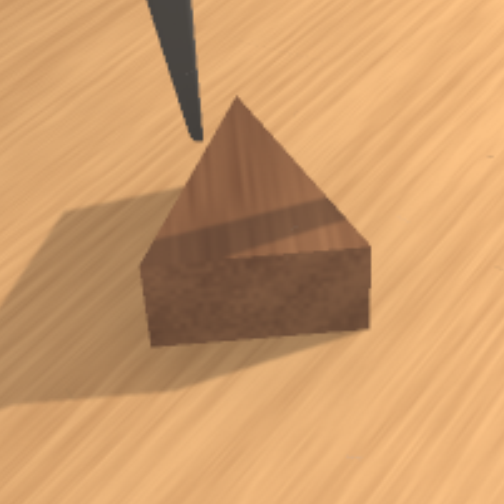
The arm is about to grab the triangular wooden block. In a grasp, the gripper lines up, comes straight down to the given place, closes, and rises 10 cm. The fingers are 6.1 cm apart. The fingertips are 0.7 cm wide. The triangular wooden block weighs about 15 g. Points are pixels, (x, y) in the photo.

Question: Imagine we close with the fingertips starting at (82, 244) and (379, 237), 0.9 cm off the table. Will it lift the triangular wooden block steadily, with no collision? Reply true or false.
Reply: true
